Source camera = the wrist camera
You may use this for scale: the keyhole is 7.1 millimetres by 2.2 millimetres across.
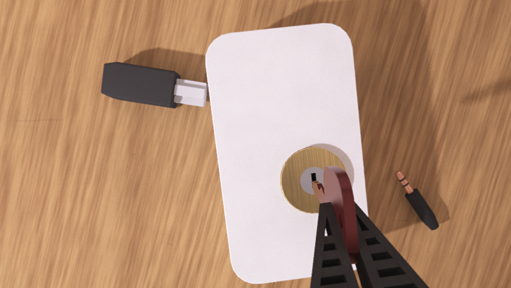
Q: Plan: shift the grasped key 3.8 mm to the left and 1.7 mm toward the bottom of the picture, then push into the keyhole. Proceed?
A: Not yet. That move goes the wrong way. Swing the grasped key's back end 3 deg toward the top of the picture, pivoting on its tip. Move the grasped key 3.8 mm to the right and 1.7 mm toward the bottom of the picture. Then push it straight in.
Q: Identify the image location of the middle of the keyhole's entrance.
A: (314, 180)
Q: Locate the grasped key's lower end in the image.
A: (314, 184)
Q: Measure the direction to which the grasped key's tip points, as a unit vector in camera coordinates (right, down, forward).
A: [-0.04, -0.13, 0.99]
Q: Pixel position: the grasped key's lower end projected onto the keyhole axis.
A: (324, 188)
